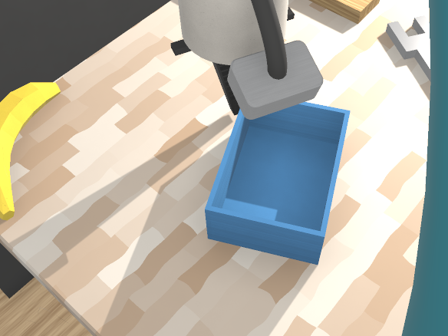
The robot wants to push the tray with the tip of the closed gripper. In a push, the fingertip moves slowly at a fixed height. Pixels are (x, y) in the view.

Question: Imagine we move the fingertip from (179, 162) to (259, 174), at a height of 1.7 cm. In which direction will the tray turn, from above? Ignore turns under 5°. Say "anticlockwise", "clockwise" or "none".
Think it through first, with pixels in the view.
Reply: In the view, it goes mostly right.
The center of mass is at (280, 177).
The push's line passes through the center of mass.
Pushing right, through the center of mass, slides it with almost no turn.
Answer: none
